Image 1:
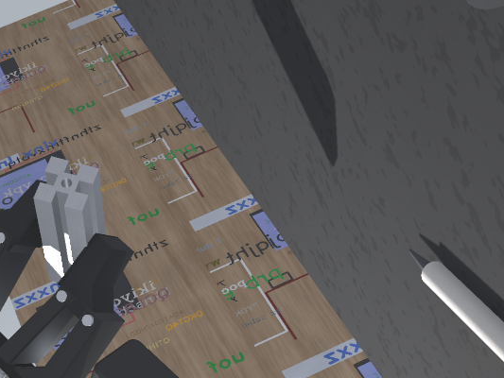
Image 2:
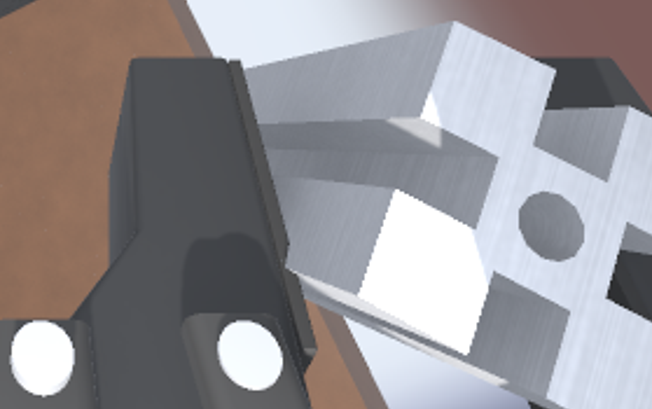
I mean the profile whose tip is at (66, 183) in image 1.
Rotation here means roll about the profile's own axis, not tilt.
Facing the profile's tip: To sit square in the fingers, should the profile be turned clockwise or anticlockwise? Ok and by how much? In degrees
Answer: clockwise, 28 deg
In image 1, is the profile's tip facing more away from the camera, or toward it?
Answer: toward
